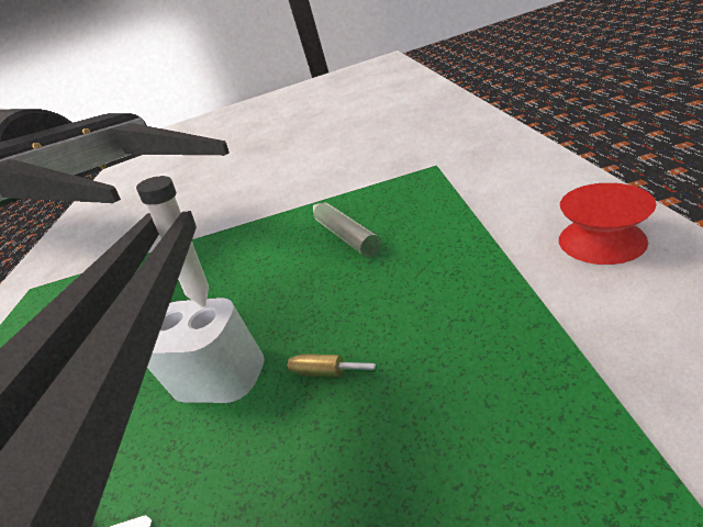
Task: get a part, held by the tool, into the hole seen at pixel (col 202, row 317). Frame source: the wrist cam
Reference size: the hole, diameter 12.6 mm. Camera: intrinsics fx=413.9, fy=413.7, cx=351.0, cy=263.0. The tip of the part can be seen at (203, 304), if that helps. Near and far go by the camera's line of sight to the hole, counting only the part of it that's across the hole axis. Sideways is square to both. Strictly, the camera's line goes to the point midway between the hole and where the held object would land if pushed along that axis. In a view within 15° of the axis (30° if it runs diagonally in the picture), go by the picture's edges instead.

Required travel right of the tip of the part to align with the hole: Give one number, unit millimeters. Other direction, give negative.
-3.5
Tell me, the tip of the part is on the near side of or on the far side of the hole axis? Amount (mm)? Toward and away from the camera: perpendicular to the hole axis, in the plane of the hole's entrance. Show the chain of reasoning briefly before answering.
Bottom at (203, 304), hole at (202, 317)
Gap along the axis ≈ 0.4 mm
Pushed straight in, it lands at (203, 305)
Its miss has a component of 10.1 px to the far side
Scale that way ≈ 1.12 px/mm
Offset = 10.1 / 1.12 = 9.0 mm
Final answer: far side, 9.0 mm
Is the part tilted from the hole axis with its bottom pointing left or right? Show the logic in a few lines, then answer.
Bottom at (203, 304)
50 mm back along its center line: (168, 218)
If it were straight, that would be at (147, 220)
The difference has a component of 17.8 px right
At about 2.52 px/mm, that's 17.8 / 2.52 = 7.1 mm
Its upper end leans asin(7.1 / 50) = 8° that way, so its bottom points left
Final answer: left
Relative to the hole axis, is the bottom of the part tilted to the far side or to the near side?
far side
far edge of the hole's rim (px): (198, 311)
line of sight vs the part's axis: 51°
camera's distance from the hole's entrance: 21.0 cm
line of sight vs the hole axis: 57°
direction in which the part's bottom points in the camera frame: [0.07, 0.78, 0.62]
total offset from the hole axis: 9.7 mm
